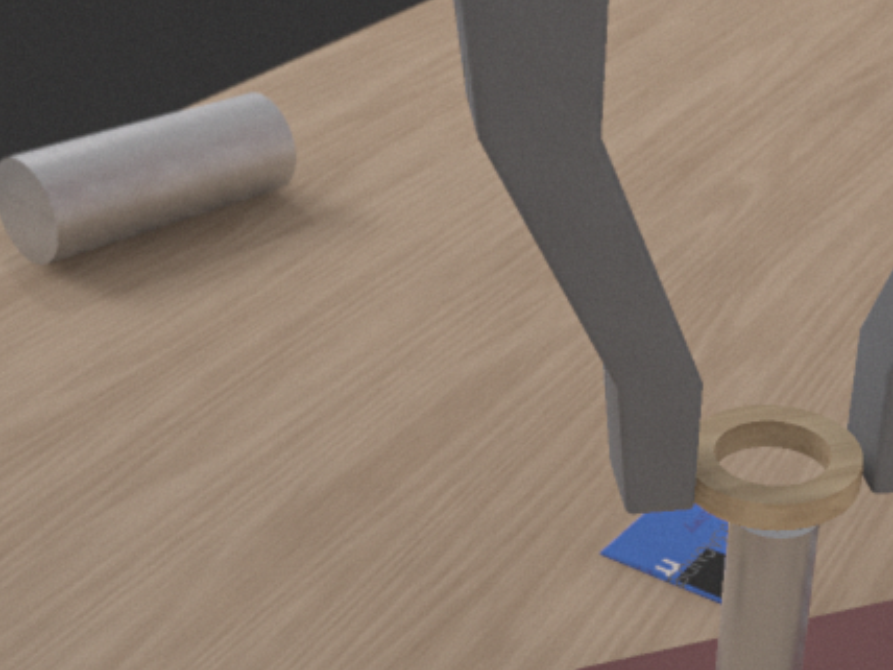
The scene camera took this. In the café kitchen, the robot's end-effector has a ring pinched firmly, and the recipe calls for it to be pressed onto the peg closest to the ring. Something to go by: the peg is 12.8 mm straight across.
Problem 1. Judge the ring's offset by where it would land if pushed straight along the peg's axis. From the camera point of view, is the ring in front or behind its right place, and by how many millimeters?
Behind, 4.1 mm

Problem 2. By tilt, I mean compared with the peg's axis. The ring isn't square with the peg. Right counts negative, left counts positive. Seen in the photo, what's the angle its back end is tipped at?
2°

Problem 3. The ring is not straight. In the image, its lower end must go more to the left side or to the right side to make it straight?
left

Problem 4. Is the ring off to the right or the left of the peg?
It's off to the left.

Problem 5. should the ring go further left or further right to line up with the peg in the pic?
further right

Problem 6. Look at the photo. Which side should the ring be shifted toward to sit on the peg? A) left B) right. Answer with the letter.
B
